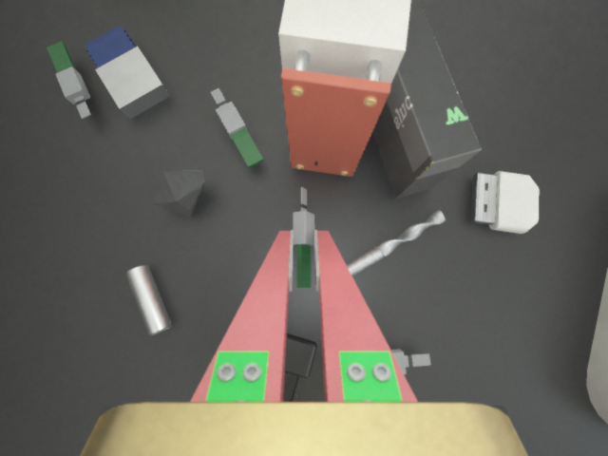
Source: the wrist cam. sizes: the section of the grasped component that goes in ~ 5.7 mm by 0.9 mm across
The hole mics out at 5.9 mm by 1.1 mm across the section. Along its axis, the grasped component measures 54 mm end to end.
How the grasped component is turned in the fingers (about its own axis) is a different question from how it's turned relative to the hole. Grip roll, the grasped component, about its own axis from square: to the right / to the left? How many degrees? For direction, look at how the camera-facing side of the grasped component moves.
Hard to tell from this view: probably between 55° left and 10° left. A closer look or another angle would help.

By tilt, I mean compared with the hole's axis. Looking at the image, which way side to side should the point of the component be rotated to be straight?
Right

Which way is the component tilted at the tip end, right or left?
Left

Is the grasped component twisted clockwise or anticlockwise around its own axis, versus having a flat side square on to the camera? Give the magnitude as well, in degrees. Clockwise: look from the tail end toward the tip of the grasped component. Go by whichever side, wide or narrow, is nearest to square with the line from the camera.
Can't tell exactly from this view: somewhere between 1° clockwise and 44° anticlockwise. A closer look or another angle would help.

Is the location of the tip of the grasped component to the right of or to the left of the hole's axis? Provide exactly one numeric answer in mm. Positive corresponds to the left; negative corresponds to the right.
4.5

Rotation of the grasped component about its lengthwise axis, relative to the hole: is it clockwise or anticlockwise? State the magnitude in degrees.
Unclear from this view: somewhere between 13° anticlockwise and 58° anticlockwise. I'd look again from closer, or from another side.
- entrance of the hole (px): (316, 163)
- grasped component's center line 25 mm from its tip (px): (303, 233)
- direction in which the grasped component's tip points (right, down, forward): [0.00, -0.98, 0.18]
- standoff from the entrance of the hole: 15.4 mm
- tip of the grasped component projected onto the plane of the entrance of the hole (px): (308, 162)
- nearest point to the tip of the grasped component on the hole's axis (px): (312, 189)
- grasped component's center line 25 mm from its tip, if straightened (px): (296, 232)
